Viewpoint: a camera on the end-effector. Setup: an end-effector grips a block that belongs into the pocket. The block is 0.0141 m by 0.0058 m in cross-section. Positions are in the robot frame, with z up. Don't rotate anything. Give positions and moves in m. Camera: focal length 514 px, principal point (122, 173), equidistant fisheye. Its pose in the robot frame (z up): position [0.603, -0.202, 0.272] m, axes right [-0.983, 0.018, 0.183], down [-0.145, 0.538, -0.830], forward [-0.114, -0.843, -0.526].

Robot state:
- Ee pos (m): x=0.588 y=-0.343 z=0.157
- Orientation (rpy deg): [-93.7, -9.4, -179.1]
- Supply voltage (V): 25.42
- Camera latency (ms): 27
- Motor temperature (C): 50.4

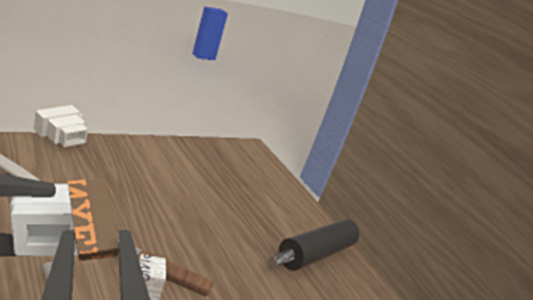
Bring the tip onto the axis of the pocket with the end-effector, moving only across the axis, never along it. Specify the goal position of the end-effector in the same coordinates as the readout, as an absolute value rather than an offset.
x=0.600 y=-0.339 z=0.129
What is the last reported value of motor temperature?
50.4 C
